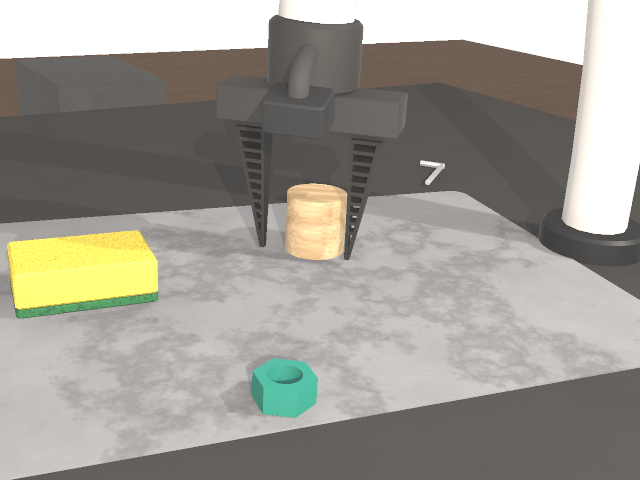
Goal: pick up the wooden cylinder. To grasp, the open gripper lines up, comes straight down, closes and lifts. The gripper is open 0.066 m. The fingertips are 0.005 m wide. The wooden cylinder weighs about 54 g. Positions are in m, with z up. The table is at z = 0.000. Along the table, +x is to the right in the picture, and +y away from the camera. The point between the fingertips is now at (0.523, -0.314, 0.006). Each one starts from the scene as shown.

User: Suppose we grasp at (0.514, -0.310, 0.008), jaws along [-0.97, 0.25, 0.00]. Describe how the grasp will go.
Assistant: It slips out as the fingers close.

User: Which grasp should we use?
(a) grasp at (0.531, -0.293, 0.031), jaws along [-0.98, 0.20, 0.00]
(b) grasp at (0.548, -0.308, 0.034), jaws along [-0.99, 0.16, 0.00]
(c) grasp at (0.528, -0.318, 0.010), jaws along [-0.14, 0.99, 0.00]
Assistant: (a)

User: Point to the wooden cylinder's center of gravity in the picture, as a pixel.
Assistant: (315, 221)

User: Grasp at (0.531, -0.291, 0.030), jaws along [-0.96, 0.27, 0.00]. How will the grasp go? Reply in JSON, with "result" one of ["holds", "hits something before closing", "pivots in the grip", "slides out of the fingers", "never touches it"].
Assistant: {"result": "holds"}

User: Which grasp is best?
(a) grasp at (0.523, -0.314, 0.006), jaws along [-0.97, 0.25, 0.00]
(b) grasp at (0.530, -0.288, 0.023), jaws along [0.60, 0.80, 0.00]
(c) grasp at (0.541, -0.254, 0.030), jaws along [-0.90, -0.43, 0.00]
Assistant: (b)

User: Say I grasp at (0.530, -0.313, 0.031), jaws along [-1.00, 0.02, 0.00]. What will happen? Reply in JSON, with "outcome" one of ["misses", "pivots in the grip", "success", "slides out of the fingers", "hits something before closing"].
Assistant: {"outcome": "slides out of the fingers"}

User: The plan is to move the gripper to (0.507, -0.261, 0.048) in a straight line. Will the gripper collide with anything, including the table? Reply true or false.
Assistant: true

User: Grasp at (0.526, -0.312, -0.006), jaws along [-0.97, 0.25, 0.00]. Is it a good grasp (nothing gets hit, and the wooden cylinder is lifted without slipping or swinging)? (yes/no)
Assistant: no
